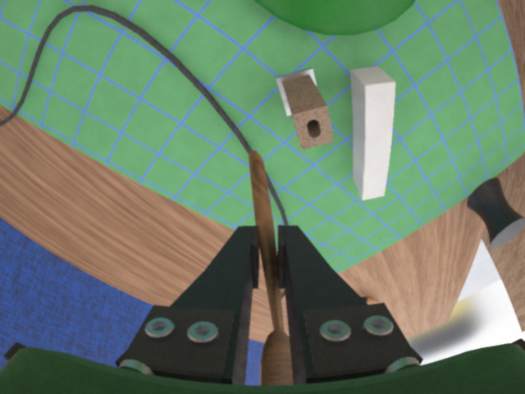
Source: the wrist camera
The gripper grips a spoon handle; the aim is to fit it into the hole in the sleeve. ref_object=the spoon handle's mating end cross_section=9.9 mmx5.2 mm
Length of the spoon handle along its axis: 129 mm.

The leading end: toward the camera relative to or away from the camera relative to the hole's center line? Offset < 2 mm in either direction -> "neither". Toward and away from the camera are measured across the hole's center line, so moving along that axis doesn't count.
away

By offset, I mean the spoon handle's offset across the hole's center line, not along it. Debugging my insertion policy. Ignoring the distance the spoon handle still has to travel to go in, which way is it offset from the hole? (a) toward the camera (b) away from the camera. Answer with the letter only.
b

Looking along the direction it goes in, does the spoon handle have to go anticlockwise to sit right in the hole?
No

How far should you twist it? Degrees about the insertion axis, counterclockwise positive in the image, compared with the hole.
-16

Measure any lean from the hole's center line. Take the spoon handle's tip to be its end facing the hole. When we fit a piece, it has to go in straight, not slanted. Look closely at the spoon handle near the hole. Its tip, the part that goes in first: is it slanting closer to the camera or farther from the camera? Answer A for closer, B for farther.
A
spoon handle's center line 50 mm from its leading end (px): (266, 235)
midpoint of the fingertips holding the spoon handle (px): (268, 245)
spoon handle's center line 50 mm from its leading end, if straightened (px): (260, 233)
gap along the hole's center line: 2 mm
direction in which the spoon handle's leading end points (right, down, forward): [-0.10, -0.74, 0.66]
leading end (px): (255, 154)

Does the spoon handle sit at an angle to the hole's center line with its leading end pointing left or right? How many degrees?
left, 2°

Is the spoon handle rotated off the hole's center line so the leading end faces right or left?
left

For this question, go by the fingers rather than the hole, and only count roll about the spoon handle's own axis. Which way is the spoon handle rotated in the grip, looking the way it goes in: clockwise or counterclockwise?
counterclockwise
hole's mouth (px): (314, 128)
